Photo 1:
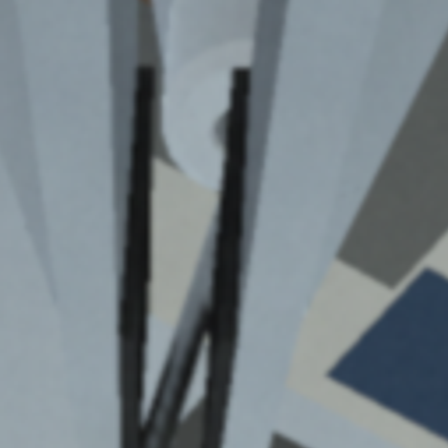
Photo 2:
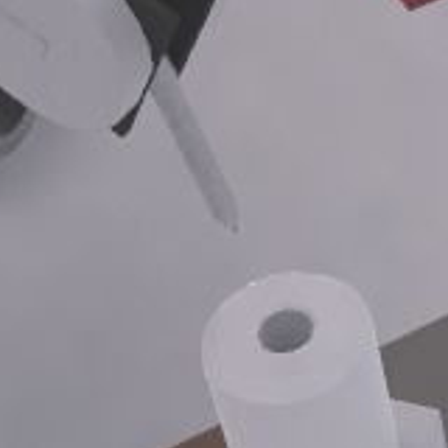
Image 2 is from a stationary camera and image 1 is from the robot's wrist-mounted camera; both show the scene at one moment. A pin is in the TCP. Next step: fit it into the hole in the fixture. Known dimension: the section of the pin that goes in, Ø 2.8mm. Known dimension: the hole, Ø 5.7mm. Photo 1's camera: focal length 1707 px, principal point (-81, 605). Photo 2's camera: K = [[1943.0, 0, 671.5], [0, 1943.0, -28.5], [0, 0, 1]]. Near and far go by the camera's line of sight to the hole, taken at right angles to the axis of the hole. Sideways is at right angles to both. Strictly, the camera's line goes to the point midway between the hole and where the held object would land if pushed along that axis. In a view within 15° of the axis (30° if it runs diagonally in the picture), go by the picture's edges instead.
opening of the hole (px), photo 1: (243, 131)
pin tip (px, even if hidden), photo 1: (239, 179)
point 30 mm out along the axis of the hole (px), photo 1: (240, 301)
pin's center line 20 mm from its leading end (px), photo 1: (201, 299)
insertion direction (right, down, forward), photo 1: [0.14, -0.71, 0.69]
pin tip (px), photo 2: (236, 232)
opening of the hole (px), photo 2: (284, 327)
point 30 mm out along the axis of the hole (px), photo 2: (231, 122)
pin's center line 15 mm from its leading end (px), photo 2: (192, 143)
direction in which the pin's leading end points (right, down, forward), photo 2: [0.10, 0.66, 0.75]
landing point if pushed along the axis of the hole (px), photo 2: (260, 321)
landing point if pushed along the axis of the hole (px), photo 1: (240, 107)
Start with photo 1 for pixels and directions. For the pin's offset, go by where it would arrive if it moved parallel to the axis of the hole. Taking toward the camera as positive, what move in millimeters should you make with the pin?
-2.8 mm
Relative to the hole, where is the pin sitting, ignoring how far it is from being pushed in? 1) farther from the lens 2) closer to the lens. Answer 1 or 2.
2
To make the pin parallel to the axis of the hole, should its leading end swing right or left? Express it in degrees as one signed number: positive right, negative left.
-9
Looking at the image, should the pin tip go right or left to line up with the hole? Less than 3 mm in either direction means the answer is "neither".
neither
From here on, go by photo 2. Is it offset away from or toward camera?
Away
